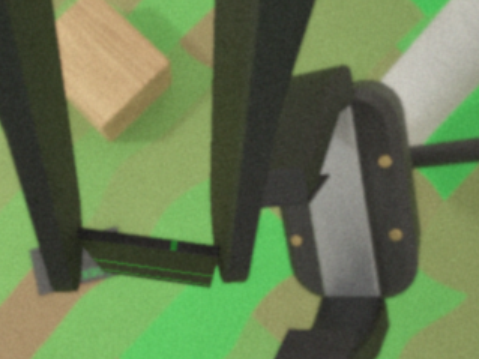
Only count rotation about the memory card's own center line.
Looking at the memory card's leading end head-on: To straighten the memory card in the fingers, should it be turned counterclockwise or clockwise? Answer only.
clockwise
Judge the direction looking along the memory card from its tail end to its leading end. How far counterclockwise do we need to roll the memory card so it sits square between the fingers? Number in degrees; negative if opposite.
12
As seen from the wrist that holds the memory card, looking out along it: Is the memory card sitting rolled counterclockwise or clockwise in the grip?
clockwise
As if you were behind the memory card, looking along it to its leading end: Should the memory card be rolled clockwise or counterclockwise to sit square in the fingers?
counterclockwise
